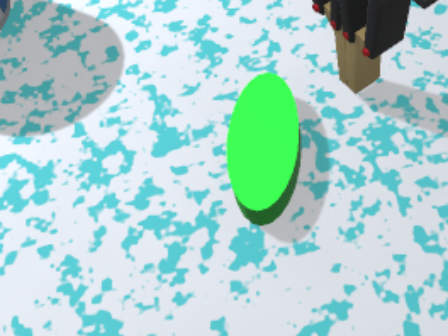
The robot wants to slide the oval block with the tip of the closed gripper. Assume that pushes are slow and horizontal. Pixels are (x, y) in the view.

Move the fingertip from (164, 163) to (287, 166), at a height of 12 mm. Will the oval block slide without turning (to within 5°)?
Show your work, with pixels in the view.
In the view, it goes mostly right.
The center of mass is at (264, 145). Projected to the push's height, it's at (263, 141).
The push's line passes below the center of mass.
Pushing right, below the center of mass, turns it counterclockwise.
Answer: No
